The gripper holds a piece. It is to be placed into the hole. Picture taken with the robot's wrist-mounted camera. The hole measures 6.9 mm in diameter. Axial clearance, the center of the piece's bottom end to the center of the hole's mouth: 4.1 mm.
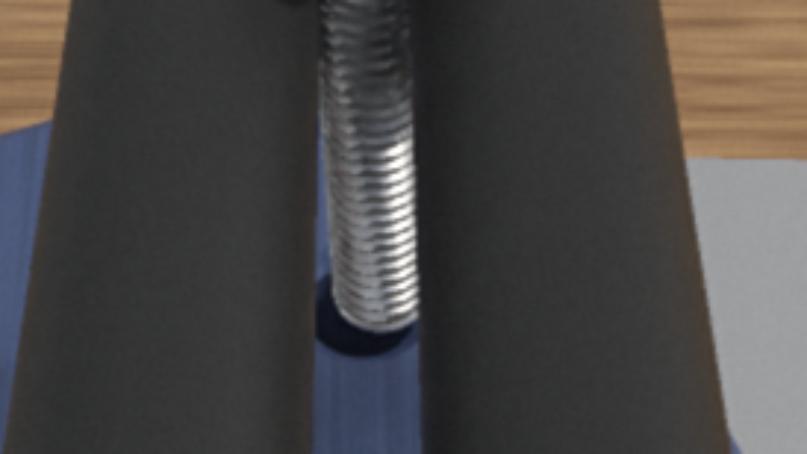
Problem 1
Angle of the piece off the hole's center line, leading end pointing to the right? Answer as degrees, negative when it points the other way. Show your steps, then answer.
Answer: Leading end at (381, 292)
20 mm back along its center line: (372, 92)
If it were straight, that would be at (396, 87)
The difference has a component of 23.8 px to the left
At about 18.14 px/mm, that's 23.8 / 18.14 = 1.3 mm
Its back end leans asin(1.3 / 20) = 4° that way, so its leading end points to the right
Answer: +4

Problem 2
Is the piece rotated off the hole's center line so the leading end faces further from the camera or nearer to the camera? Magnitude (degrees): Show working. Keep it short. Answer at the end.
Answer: If it were straight, the piece would be seen about 34° from end-on
It's seen about 33° from end-on
Its back end leans 34 - 33 = 1° nearer to the camera, so its leading end points further from the camera
Answer: 1° further

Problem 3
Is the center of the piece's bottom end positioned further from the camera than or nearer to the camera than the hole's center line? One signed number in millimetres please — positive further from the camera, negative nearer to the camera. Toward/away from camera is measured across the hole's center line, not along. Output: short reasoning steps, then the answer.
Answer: Leading end at (381, 292), hole at (361, 301)
Gap along the axis ≈ 4.1 mm
Pushed straight in, it lands at (379, 330)
Its miss has a component of 27.9 px nearer to the camera
Scale that way ≈ 13.69 px/mm
Offset = 27.9 / 13.69 = 2.0 mm
Answer: -2.0
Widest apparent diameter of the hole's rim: 111 px
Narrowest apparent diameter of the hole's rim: 93 px
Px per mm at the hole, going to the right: 16.1
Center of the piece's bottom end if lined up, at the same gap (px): (363, 262)
